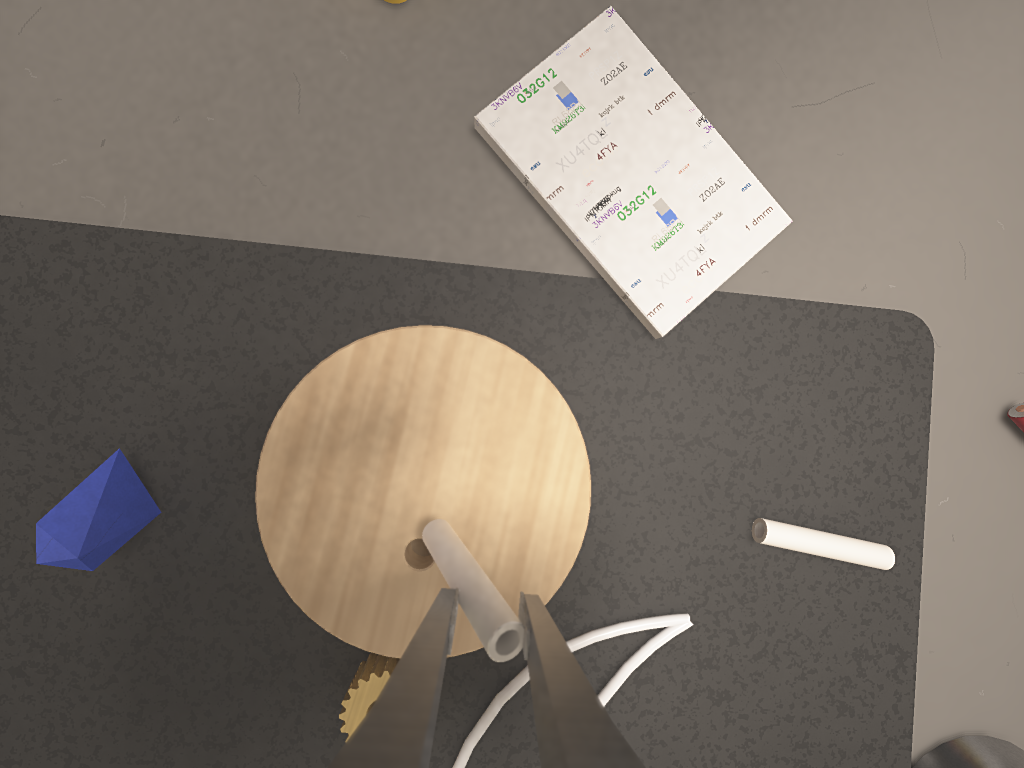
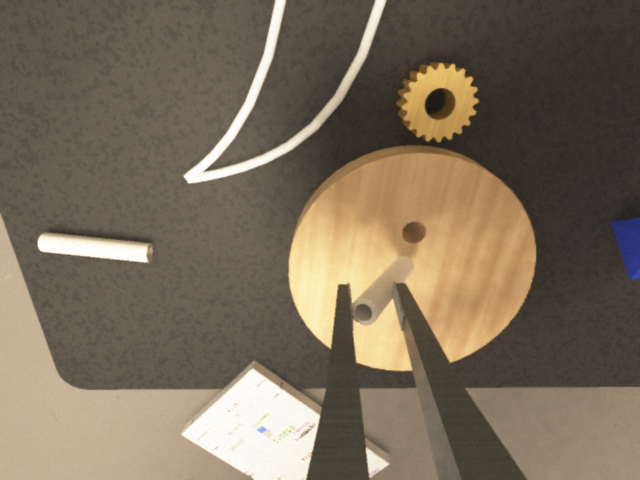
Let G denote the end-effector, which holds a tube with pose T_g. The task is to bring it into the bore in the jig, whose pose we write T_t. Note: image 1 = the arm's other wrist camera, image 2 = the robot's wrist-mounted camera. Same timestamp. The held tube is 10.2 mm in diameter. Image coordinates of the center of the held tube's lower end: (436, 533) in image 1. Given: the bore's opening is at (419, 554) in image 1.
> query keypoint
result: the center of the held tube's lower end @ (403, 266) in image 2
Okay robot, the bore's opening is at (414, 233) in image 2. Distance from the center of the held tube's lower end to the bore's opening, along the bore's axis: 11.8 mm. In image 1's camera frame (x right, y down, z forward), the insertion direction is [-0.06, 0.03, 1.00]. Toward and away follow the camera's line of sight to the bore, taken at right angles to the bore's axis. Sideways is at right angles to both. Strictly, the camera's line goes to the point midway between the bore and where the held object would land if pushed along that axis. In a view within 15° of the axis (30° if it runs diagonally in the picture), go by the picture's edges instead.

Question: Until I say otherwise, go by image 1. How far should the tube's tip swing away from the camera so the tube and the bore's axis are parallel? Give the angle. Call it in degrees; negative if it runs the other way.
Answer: 3
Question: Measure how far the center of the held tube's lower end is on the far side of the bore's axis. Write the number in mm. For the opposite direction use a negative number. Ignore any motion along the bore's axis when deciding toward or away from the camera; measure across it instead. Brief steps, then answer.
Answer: Image 1: tip at (436, 533), bore at (419, 554)
Image 2: tip at (403, 266), bore at (414, 233)
Let g be the gap along the axis, d the offset away from image 1's camera, and s the offset to the right in image 1
s ≈ 2.9 mm
In image 1 it looks -8.2 mm out along the axis: 0.34 g + 0.94 d - 0.02 s = -8.2
In image 2 it looks 12.2 mm out along the axis: 0.43 g - 0.68 d - 0.59 s = 12.2
Solving: g = 11.9 mm, d = -13.0 mm
Answer: -13.0
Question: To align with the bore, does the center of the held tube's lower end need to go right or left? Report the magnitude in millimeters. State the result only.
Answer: Left, 2.9 mm
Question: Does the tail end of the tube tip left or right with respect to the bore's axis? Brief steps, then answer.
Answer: Tip at (436, 533)
50 mm back along its center line: (496, 625)
If it were straight, that would be at (414, 597)
The difference has a component of 88.4 px right
At about 4.15 px/mm, that's 88.4 / 4.15 = 21.3 mm
Its tail end leans asin(21.3 / 50) = 25° that way, so its tip points left
Answer: Right
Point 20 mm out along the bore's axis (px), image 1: (411, 575)
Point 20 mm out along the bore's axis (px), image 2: (422, 251)
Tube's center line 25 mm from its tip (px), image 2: (388, 283)
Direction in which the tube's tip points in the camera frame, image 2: [0.43, -0.23, 0.87]
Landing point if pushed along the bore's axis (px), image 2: (400, 255)
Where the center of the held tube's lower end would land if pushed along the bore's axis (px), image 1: (439, 523)
